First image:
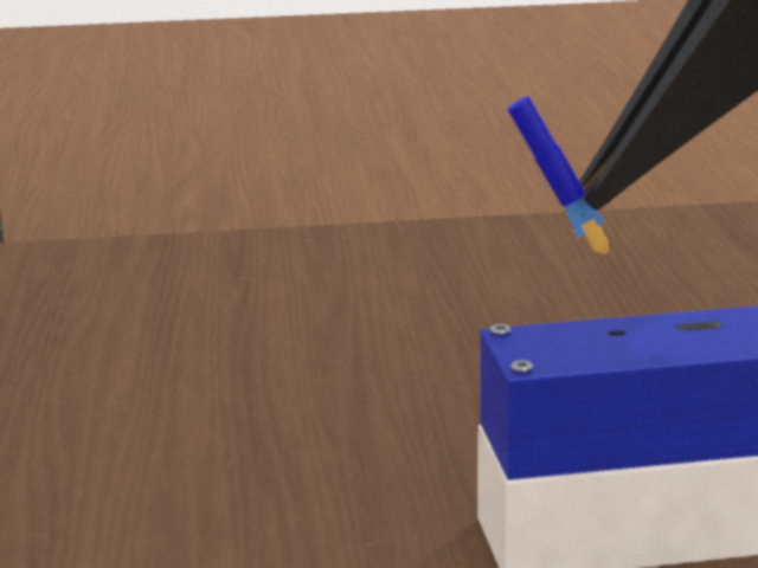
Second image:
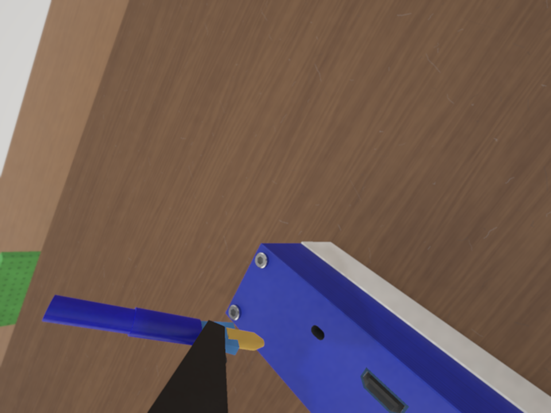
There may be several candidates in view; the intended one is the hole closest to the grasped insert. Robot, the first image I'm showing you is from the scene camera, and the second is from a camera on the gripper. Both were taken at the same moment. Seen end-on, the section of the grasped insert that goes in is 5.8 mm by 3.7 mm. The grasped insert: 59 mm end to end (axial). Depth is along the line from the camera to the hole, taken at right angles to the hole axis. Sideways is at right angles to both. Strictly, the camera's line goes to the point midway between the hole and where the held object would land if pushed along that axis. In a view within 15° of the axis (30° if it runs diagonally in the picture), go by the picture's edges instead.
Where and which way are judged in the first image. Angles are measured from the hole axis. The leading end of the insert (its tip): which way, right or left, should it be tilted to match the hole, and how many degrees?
Left, 28.3°
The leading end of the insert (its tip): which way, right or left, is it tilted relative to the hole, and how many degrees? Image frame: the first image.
Right, 28.3°
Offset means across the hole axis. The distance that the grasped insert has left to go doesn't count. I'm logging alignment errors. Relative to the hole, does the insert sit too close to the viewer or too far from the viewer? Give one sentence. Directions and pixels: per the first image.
It sits too close to the viewer.
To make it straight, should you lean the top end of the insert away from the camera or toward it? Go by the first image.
away
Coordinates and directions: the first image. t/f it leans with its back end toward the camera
true
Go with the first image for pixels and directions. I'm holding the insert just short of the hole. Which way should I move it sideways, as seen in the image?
Right.
